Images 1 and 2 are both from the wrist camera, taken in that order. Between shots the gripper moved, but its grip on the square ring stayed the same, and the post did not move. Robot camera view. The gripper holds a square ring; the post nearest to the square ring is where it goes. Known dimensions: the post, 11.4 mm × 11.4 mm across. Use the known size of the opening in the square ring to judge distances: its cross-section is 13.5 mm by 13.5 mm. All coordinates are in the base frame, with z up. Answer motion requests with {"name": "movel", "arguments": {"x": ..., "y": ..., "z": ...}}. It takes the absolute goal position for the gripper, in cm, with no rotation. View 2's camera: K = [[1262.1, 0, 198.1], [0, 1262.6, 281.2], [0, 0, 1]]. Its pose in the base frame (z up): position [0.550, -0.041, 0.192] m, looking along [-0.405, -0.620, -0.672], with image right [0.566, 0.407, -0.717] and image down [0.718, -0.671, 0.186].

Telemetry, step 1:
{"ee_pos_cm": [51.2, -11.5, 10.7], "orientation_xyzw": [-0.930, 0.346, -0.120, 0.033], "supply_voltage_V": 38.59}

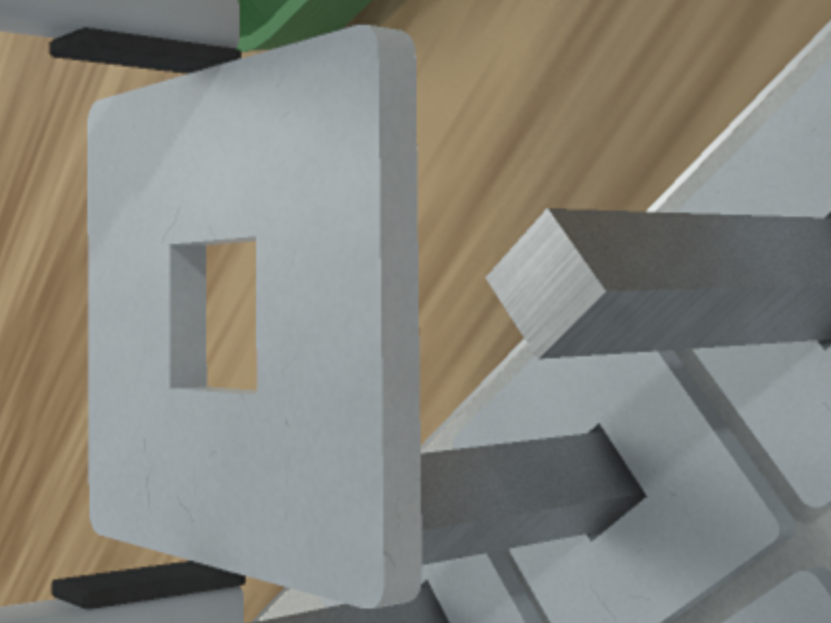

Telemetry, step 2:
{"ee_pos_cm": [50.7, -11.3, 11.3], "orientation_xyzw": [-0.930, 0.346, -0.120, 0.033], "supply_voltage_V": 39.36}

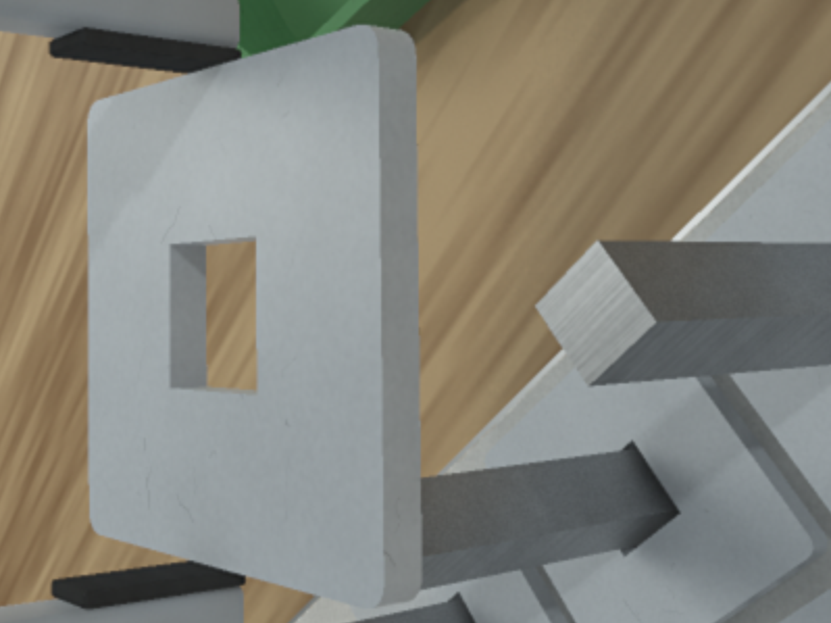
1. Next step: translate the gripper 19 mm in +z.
{"name": "movel", "arguments": {"x": 50.7, "y": -11.3, "z": 13.2}}
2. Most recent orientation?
[-0.930, 0.346, -0.120, 0.033]
